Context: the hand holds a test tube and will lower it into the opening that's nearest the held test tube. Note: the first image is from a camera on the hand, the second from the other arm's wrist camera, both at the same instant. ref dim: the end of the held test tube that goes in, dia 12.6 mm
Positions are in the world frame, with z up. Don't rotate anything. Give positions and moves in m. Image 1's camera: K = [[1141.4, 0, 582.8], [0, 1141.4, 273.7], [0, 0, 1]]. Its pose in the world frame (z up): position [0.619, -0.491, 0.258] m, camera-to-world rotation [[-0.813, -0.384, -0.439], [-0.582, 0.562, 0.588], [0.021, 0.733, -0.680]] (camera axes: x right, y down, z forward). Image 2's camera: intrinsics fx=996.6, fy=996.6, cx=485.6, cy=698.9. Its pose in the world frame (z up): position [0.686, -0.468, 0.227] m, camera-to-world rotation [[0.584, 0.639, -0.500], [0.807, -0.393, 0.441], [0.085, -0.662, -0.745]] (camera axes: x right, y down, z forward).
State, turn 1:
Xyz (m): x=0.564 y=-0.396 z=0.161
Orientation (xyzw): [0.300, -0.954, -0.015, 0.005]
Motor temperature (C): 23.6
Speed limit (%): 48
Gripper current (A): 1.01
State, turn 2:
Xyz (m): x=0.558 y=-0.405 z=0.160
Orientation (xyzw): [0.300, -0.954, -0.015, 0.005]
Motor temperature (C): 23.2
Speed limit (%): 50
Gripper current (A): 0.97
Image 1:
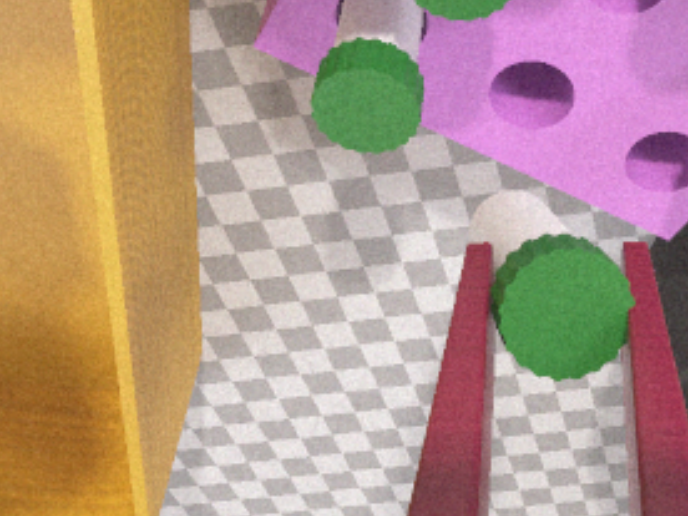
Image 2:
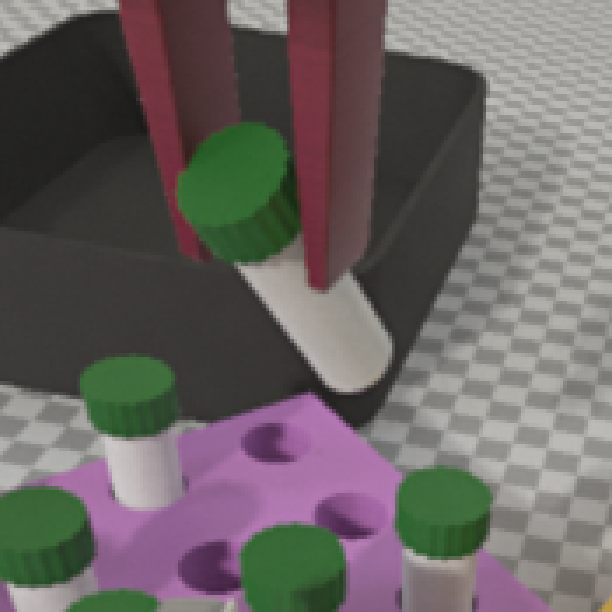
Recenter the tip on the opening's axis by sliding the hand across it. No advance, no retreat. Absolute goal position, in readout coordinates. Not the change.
x=0.555 y=-0.405 z=0.160

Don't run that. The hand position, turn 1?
x=0.564 y=-0.396 z=0.161

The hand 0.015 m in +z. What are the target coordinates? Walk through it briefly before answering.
Now at x=0.558 y=-0.405 z=0.160
Move by x=0.000 y=0.000 z=0.015
x: 0.558 + 0.000 = 0.558
y: -0.405 + 0.000 = -0.405
z: 0.160 + 0.015 = 0.175
Answer: x=0.558 y=-0.405 z=0.175
